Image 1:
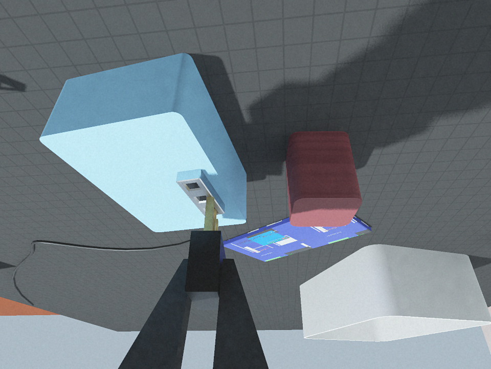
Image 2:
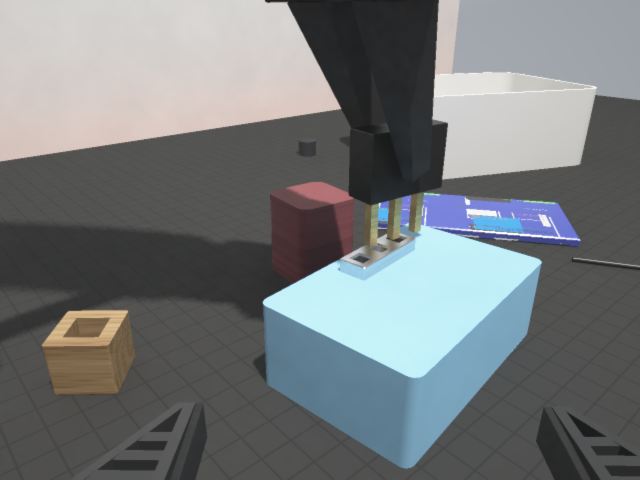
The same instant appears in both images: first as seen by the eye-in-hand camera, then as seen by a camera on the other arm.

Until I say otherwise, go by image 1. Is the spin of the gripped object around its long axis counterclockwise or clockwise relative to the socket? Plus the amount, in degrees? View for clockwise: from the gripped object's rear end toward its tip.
14 degrees clockwise
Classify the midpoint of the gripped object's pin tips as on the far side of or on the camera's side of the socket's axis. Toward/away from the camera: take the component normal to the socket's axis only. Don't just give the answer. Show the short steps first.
Image 1: tip at (212, 210), socket at (202, 199)
Image 2: tip at (393, 237), socket at (379, 247)
Let g be the gap along the axis, d the offset away from image 1's camera, and s the offset to the right in image 1
s ≈ 5.8 mm
In image 1 it looks 5.0 mm out along the axis: 0.88 g + 0.48 d - 0.01 s = 5.0
In image 2 it looks 5.2 mm across the axis (right is positive): 0.83 d - 0.56 s = 5.2
Solving: g = 0.2 mm, d = 10.2 mm
Final answer: far side
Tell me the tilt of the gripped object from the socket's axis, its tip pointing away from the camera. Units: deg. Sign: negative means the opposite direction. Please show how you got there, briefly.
Tip at (212, 210)
30 mm back along its center line: (208, 267)
If it were straight, that would be at (208, 267)
The difference has a component of 0.1 px towards the camera
At about 0.65 px/mm, that's 0.1 / 0.65 = 0.2 mm
Its rear end leans asin(0.2 / 30) = 0° that way
Final answer: 0
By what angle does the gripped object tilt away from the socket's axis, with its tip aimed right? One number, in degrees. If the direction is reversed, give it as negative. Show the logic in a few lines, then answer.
Tip at (212, 210)
30 mm back along its center line: (208, 267)
If it were straight, that would be at (208, 267)
The difference has a component of 0.1 px right
At about 2.16 px/mm, that's 0.1 / 2.16 = 0.0 mm
Its rear end leans asin(0.0 / 30) = 0° that way
Final answer: 0
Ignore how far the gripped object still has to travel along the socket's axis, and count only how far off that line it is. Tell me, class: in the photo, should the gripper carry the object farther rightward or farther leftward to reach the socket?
It should carry it farther leftward.
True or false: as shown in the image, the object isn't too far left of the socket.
True
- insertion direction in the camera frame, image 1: [0.01, -0.85, 0.53]
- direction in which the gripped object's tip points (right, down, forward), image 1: [0.00, -0.85, 0.53]
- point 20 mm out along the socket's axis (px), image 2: (382, 198)
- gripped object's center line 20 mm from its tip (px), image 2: (396, 190)
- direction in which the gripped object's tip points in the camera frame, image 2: [0.00, 0.91, 0.41]
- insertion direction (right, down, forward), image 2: [-0.01, 0.91, 0.41]
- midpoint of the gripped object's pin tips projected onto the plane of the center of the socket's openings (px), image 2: (393, 237)
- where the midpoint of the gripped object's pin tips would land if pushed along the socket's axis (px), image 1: (212, 209)
